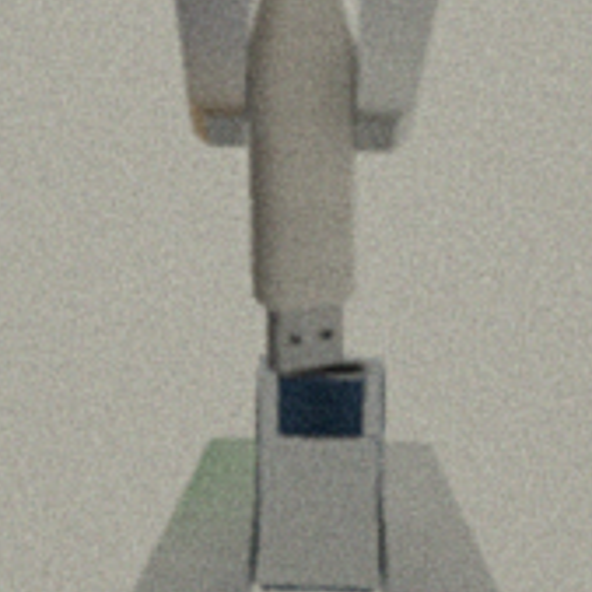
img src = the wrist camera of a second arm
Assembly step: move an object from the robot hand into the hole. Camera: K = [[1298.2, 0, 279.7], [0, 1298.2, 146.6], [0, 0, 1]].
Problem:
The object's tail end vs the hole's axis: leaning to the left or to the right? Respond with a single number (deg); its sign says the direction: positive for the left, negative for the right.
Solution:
2
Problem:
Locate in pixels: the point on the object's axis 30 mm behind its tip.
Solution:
(301, 68)
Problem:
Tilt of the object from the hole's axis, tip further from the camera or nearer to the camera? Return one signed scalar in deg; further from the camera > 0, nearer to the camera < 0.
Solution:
-2
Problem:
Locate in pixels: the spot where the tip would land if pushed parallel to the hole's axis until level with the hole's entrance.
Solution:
(305, 370)
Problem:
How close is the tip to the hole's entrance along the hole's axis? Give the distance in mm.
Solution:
1 mm
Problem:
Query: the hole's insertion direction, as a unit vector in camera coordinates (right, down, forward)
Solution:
[-0.01, 0.98, 0.21]
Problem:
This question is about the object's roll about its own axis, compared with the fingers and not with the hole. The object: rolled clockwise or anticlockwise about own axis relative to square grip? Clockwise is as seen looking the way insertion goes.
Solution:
Anticlockwise
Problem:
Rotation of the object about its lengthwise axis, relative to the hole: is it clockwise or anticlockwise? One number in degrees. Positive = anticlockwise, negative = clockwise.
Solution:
27
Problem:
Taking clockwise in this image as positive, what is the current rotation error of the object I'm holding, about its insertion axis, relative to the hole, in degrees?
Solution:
-27°
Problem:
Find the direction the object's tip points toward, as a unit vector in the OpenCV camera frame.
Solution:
[0.02, 0.98, 0.18]
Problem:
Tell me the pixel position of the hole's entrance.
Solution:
(321, 368)
